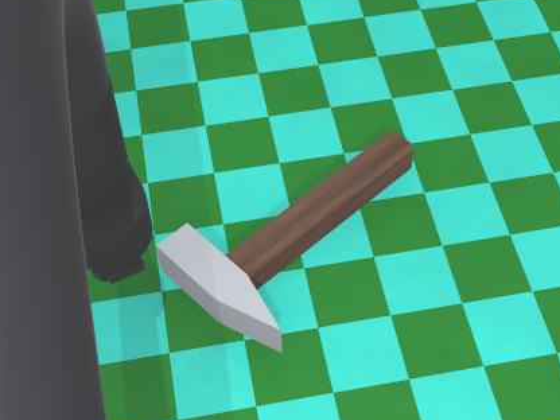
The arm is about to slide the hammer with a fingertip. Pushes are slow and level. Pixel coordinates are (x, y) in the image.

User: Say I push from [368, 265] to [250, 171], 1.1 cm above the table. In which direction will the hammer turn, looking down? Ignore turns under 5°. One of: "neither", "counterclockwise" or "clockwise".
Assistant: counterclockwise

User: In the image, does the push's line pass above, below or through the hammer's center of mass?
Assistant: Above it
